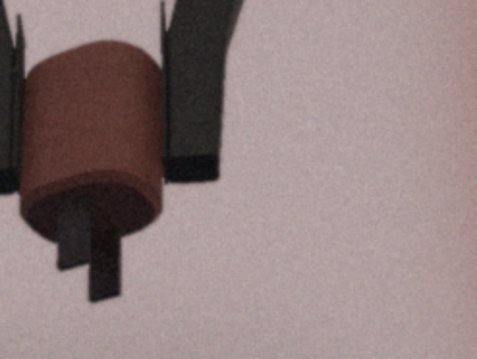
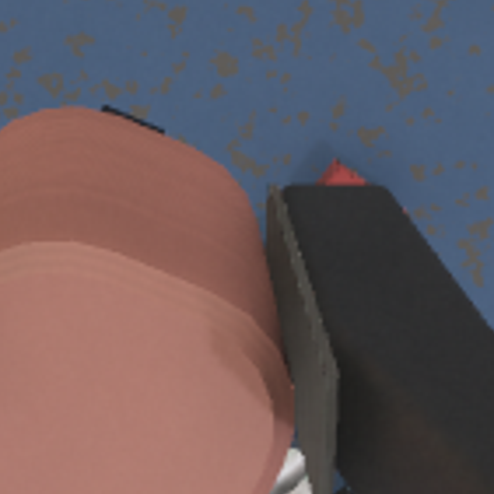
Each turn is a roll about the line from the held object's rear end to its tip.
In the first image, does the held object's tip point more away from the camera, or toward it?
Toward

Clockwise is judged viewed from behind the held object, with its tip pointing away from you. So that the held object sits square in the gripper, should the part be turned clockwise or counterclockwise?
Counterclockwise

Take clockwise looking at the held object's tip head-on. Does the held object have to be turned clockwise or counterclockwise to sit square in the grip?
Clockwise
